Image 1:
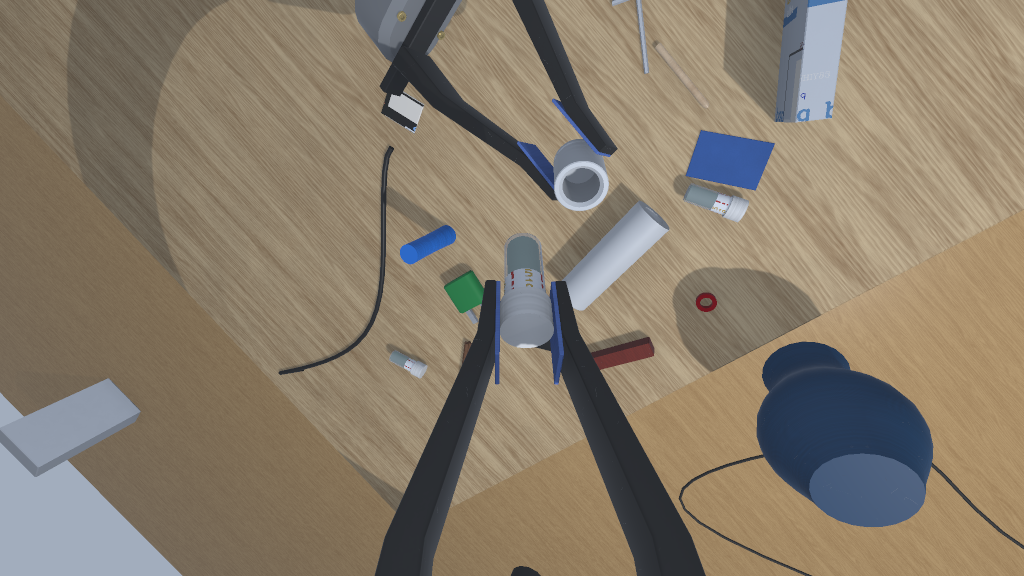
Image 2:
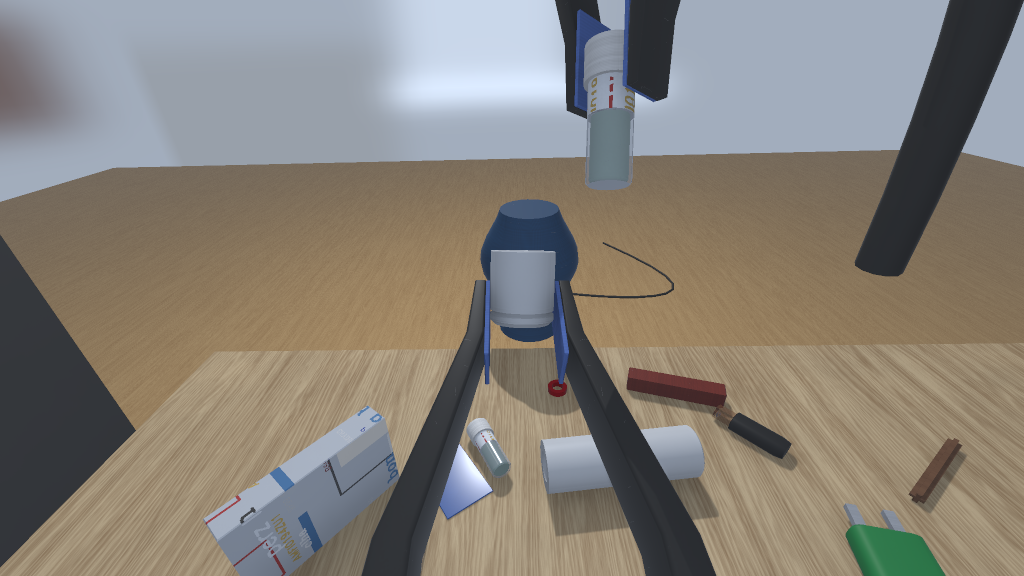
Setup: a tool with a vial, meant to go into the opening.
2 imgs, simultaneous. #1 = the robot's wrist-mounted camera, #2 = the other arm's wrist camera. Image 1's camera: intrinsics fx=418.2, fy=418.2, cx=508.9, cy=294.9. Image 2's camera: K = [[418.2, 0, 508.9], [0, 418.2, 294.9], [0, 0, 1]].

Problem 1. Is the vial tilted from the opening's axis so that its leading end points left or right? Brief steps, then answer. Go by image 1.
Leading end at (522, 246)
30 mm back along its center line: (525, 295)
If it were straight, that would be at (519, 290)
The difference has a component of 5.7 px right
At about 2.62 px/mm, that's 5.7 / 2.62 = 2.2 mm
Its back end leans asin(2.2 / 30) = 4° that way, so its leading end points left
Answer: left
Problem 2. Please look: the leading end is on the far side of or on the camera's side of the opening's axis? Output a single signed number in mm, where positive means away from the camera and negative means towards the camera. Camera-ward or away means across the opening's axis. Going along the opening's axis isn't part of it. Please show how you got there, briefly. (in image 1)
Image 1: leading end at (522, 246), opening at (581, 187)
Image 2: leading end at (608, 185), opening at (523, 250)
Let g be the gap along the axis, d the offset away from image 1's camera, and s the offset to the right in image 1
s ≈ -25.9 mm
In image 1 it looks 20.3 mm out along the axis: 0.45 g + 0.88 d + 0.13 s = 20.3
In image 2 it looks 23.3 mm out along the axis: 1.0 g + 0.01 d + 0.01 s = 23.3
Solving: g = 23.4 mm, d = 14.9 mm
Answer: 14.9
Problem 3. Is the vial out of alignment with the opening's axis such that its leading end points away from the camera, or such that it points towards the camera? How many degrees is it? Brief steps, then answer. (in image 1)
If it were straight, the vial would be seen about 34° from end-on
It's seen about 39° from end-on
Its back end leans 39 - 34 = 5° away from the camera, so its leading end points towards the camera
Answer: towards, 5 degrees
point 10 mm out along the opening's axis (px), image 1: (582, 198)
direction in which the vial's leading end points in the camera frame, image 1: [-0.01, -0.71, 0.71]
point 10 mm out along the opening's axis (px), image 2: (524, 223)
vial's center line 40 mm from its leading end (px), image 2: (611, 69)
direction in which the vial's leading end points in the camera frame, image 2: [-0.03, 1.00, 0.02]
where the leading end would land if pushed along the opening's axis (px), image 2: (604, 252)
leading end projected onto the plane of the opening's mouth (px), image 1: (525, 218)
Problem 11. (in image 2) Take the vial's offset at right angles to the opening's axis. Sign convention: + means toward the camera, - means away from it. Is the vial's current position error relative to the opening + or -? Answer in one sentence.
The error is +.
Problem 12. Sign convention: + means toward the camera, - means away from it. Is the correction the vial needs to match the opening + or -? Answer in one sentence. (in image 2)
The correction is -.
